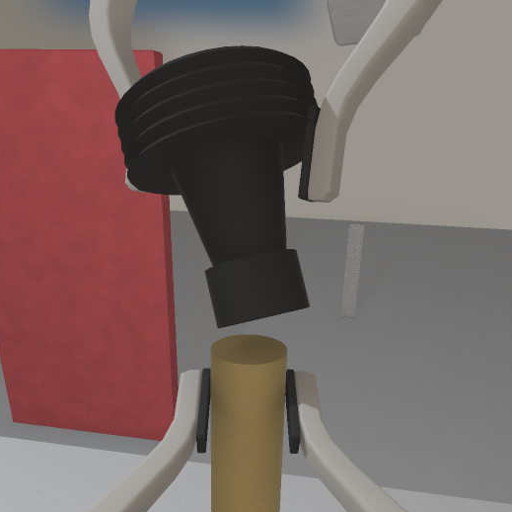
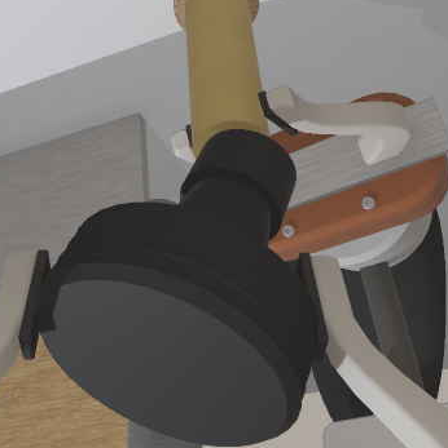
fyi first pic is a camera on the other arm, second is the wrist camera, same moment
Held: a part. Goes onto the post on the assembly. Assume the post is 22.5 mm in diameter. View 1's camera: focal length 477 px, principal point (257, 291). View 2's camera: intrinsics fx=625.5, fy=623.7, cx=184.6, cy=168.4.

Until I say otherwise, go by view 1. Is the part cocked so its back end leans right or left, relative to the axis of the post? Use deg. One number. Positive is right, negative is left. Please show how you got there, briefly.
Leading end at (263, 318)
50 mm back along its center line: (225, 151)
If it were straight, that would be at (269, 134)
The difference has a component of 45.8 px left
At about 3.62 px/mm, that's 45.8 / 3.62 = 12.7 mm
Its back end leans asin(12.7 / 50) = 15° that way, so its leading end points right
Answer: -15
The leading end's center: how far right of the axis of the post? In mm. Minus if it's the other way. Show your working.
Leading end at (263, 318), post at (249, 348)
Gap along the axis ≈ 9.5 mm
Pushed straight on, it lands at (262, 348)
Its miss has a component of 13.8 px right
Scale that way ≈ 3.41 px/mm
Offset = 13.8 / 3.41 = 4.0 mm
Answer: 4.0
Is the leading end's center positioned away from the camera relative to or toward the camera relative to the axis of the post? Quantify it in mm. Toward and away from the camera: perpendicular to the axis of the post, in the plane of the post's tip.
0.0 mm
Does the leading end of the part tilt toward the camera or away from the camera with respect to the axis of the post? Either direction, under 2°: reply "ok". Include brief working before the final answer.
If it were straight, the part would be seen about 71° from end-on
It's seen about 90° from end-on
Its back end leans 90 - 71 = 19° away from the camera, so its leading end points toward the camera
Answer: Toward
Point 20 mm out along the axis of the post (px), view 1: (250, 282)
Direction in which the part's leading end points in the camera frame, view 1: [0.23, 0.97, -0.06]
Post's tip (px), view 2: (231, 147)
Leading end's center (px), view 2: (247, 168)
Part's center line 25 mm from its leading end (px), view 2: (219, 231)
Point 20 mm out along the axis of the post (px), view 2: (237, 204)
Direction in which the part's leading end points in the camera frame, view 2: [0.35, -0.62, 0.70]
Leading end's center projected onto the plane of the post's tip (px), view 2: (244, 142)
